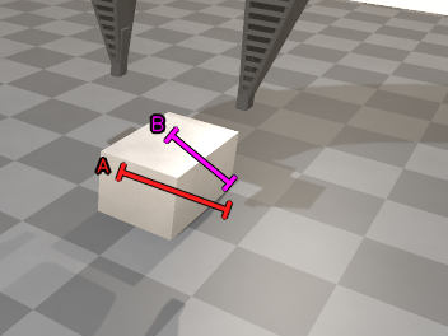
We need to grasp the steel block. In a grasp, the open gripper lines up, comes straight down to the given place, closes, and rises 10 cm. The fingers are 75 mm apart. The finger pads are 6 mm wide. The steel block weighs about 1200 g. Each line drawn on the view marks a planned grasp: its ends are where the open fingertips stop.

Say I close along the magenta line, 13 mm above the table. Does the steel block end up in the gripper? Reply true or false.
false
